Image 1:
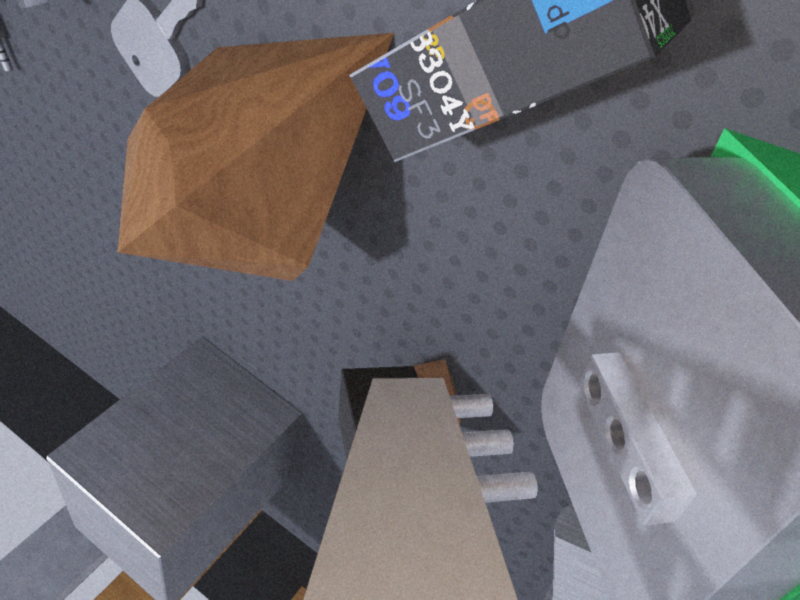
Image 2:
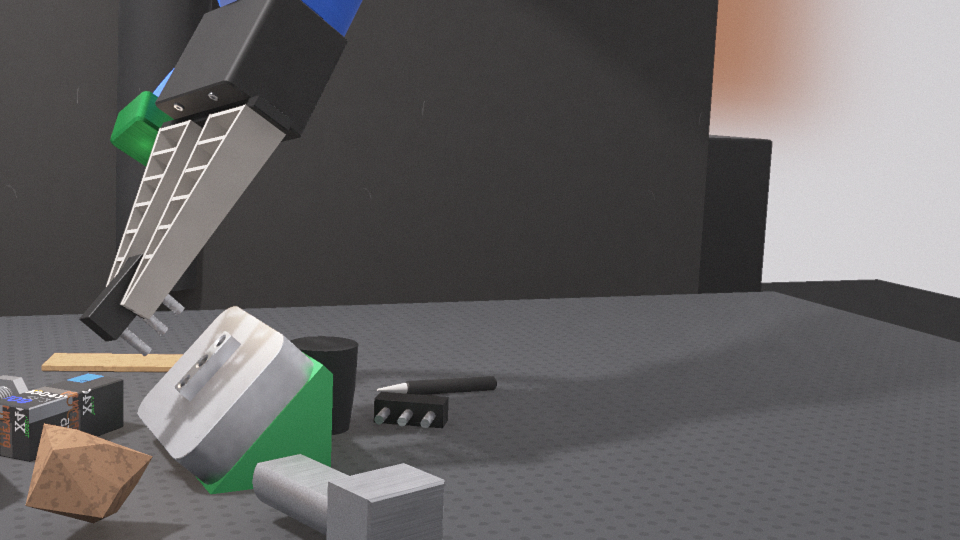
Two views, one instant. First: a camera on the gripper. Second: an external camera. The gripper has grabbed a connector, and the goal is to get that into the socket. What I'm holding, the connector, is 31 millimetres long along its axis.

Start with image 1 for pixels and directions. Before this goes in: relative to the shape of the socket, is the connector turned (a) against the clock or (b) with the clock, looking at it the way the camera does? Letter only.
a

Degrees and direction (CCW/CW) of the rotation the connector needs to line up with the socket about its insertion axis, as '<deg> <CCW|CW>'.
16 CW

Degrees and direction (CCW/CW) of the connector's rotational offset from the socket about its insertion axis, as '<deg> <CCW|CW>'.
16 CCW

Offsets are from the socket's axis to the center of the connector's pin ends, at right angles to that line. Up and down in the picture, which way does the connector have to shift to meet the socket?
Down

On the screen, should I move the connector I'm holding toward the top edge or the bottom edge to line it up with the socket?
bottom

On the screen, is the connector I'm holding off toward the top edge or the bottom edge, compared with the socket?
top

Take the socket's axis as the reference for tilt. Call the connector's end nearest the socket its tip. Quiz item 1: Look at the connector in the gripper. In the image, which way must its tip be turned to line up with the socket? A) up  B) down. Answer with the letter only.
A

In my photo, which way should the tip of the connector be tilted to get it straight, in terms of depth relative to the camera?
Toward the camera

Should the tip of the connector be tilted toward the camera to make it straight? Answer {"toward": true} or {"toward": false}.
{"toward": true}

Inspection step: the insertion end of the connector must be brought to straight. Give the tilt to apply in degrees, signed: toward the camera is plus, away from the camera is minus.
3°
